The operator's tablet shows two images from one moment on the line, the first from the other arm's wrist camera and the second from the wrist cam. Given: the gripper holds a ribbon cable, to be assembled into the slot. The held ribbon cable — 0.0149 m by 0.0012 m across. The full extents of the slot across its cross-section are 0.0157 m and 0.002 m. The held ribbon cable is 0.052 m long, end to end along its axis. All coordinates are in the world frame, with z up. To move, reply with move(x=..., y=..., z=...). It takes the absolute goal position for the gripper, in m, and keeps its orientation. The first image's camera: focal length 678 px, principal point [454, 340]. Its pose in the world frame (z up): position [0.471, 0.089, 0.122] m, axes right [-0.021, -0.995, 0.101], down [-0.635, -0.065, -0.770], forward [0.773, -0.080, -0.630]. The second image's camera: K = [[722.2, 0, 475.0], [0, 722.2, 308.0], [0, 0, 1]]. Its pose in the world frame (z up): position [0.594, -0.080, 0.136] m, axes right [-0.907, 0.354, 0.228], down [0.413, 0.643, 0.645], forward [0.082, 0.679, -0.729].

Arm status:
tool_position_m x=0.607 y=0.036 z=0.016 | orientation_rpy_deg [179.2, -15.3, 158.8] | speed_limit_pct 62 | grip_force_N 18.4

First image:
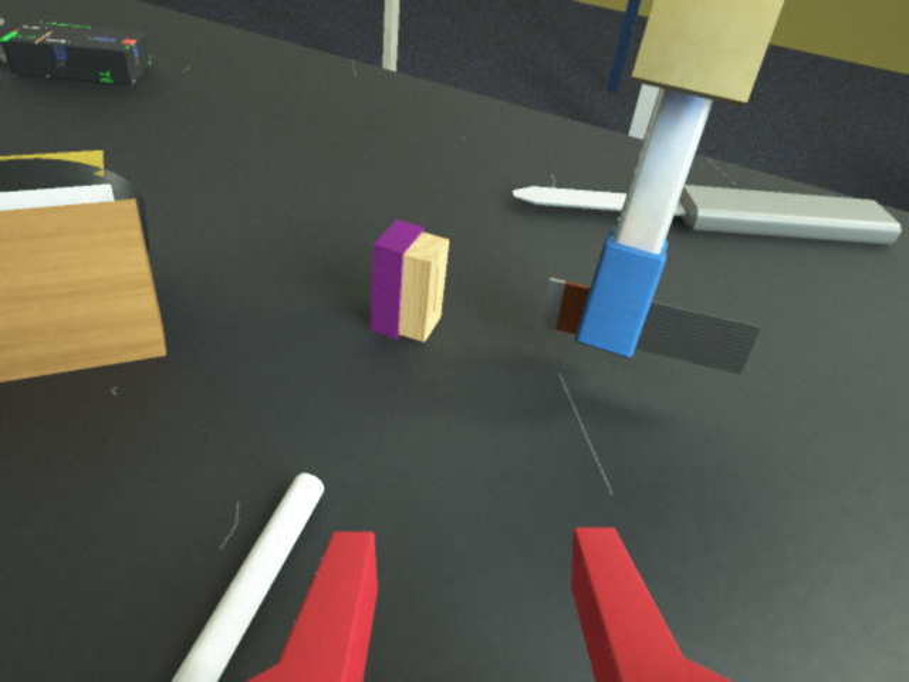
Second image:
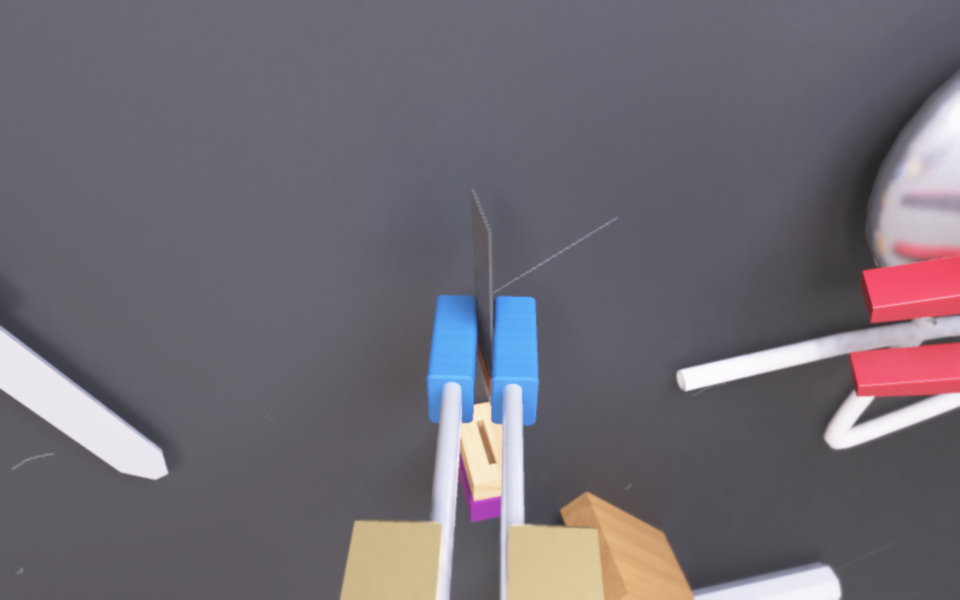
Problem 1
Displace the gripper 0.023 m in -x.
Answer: move(x=0.584, y=0.036, z=0.016)
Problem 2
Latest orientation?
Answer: [179.2, -15.3, 158.8]
